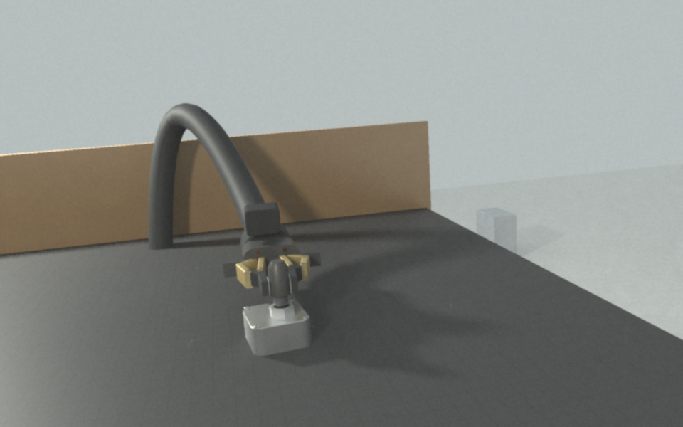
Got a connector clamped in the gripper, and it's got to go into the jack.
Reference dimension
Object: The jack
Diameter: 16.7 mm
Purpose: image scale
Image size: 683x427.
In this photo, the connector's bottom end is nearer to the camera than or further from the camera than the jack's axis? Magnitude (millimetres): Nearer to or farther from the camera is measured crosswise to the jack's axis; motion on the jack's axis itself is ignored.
Can't tell exactly from this view: somewhere between 4.0 mm nearer and 10.0 mm further. I'd look again from closer, or from another side.
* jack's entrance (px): (281, 305)
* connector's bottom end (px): (281, 305)
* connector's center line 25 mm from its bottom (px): (279, 284)
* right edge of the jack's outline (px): (288, 305)
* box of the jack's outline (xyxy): [274, 303, 288, 308]
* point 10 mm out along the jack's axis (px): (280, 297)
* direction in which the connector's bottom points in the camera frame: [0.07, 0.98, 0.20]
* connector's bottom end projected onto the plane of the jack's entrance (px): (281, 305)
